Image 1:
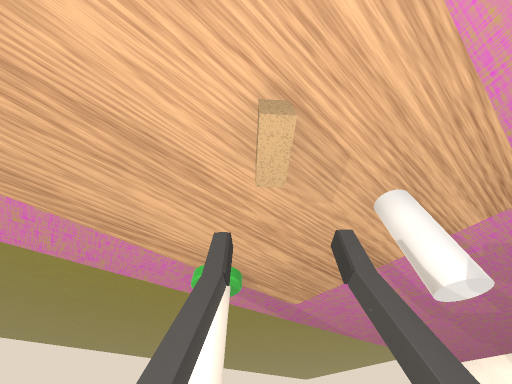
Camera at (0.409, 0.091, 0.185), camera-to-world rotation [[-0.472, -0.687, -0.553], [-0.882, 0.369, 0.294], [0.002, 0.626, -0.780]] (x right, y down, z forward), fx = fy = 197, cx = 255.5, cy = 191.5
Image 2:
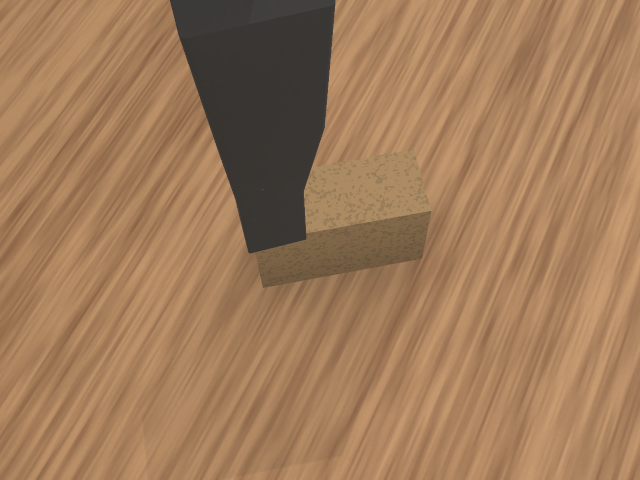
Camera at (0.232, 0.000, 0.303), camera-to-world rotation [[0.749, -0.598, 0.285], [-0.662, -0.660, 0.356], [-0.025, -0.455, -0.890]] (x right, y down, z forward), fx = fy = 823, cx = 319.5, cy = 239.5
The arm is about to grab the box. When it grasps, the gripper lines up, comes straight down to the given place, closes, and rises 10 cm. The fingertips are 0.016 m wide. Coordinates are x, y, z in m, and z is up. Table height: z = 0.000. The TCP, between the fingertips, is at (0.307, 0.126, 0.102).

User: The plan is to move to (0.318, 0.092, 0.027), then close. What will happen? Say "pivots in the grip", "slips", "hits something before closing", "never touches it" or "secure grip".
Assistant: hits something before closing
